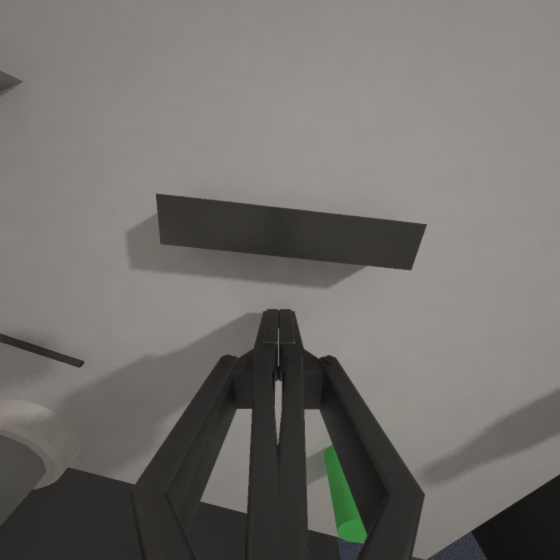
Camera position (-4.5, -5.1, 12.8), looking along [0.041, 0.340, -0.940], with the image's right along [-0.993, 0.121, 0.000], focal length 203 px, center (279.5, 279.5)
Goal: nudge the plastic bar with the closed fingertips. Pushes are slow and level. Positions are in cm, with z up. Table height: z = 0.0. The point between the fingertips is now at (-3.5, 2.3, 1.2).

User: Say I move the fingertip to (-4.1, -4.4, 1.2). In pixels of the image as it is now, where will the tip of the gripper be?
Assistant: (273, 219)

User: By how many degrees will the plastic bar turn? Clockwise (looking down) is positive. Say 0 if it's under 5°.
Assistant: 15
